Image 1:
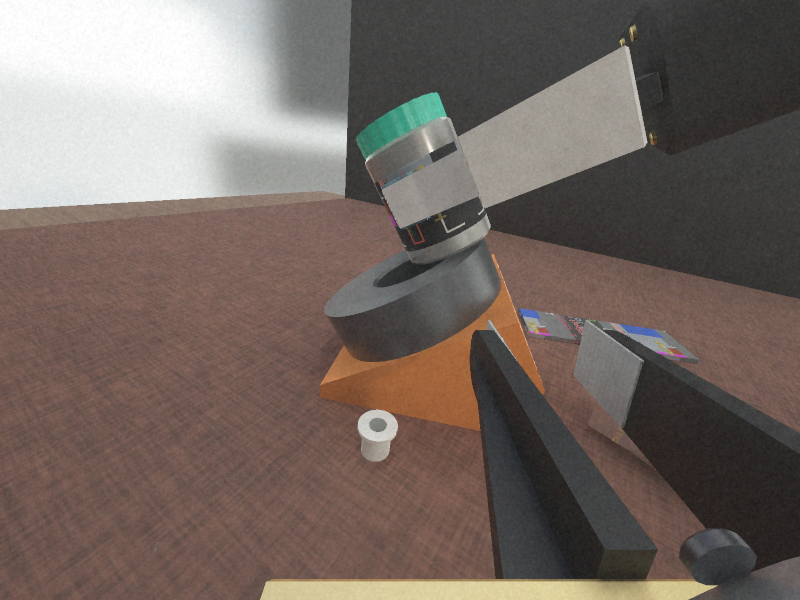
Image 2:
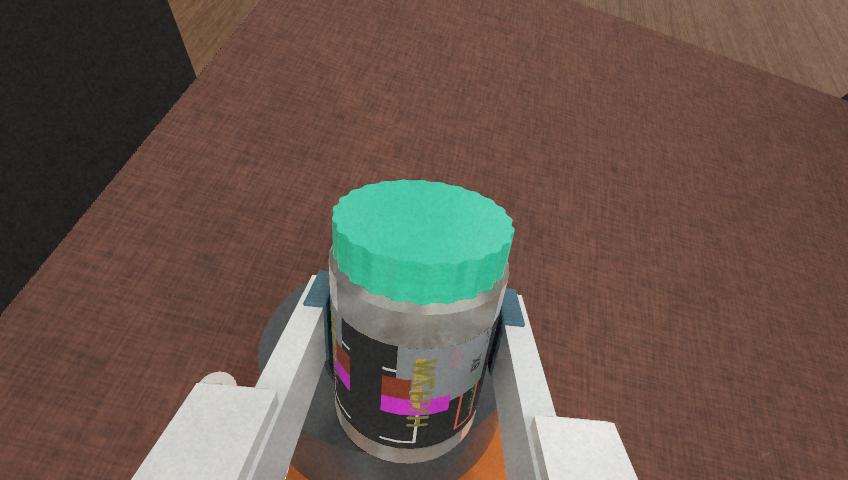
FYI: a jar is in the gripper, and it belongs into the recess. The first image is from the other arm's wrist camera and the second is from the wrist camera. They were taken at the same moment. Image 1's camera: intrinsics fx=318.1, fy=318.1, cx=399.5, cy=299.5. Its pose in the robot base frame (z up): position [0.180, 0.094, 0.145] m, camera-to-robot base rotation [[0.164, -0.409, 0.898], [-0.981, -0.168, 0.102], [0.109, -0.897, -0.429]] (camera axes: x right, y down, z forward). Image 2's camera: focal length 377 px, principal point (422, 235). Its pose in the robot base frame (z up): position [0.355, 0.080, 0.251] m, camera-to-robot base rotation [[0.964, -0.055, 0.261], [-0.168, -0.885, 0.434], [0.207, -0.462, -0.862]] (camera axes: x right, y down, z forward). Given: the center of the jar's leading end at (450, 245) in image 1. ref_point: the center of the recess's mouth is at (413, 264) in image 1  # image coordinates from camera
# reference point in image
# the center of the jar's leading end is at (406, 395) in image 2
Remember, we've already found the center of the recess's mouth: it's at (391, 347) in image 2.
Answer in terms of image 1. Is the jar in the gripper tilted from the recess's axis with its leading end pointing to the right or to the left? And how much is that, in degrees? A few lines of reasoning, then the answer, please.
Leading end at (450, 245)
50 mm back along its center line: (418, 170)
If it were straight, that would be at (418, 170)
The difference has a component of 0.0 px to the left
At about 1.71 px/mm, that's 0.0 / 1.71 = 0.0 mm
Its tail end leans asin(0.0 / 50) = 0° that way
So: 0 deg

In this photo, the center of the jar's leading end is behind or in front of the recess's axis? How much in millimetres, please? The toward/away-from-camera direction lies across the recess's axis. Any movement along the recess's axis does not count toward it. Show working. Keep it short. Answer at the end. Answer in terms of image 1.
Image 1: leading end at (450, 245), recess at (413, 264)
Image 2: leading end at (406, 395), recess at (391, 347)
Let g be the gap along the axis, d the offset away from image 1's camera, and s the offset to the right in image 1
s ≈ 27.3 mm
In image 1 it looks 0.5 mm out along the axis: 0.97 g + 0.23 d - 0.01 s = 0.5
In image 2 it looks 6.9 mm across the axis (right is positive): 0.91 d + 0.4 s = 6.9
Solving: g = 1.8 mm, d = -4.4 mm
So: in front, 4.4 mm

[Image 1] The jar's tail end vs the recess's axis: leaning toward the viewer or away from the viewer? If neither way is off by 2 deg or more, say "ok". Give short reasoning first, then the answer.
If it were straight, the jar would be seen about 77° from end-on
It's seen about 77° from end-on
Its tail end leans 77 - 77 = 0°
So: ok
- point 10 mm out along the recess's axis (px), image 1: (406, 251)
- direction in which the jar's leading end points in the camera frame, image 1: [0.43, 0.85, 0.31]
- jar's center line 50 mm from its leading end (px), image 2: (415, 296)
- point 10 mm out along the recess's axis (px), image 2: (392, 330)
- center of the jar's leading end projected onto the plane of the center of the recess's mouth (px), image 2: (406, 398)
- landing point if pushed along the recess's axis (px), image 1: (451, 248)
